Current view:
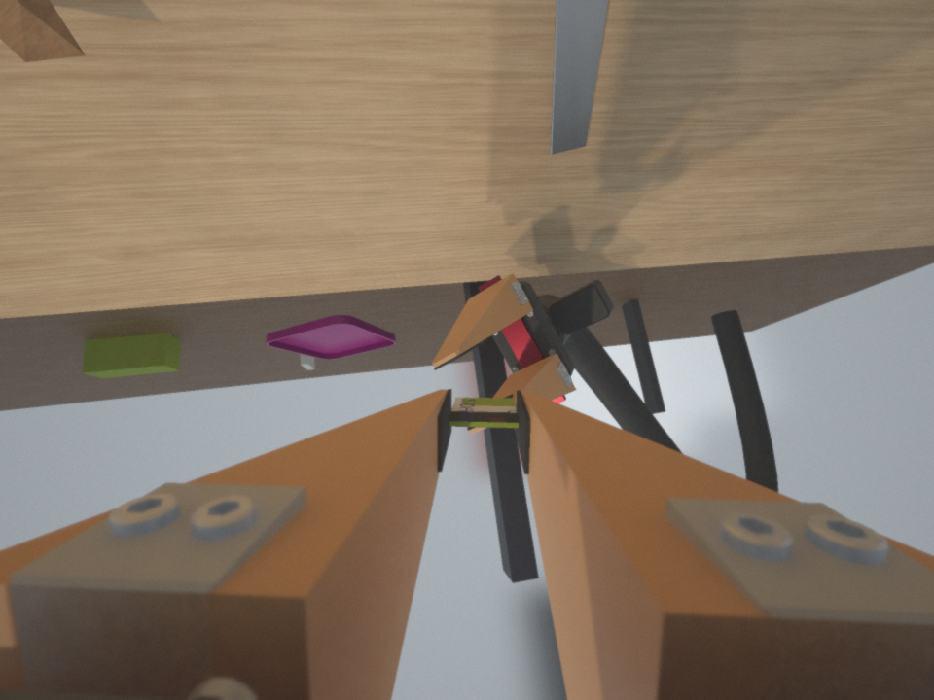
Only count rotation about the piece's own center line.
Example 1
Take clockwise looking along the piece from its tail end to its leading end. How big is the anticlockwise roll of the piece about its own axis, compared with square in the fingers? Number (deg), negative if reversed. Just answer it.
0
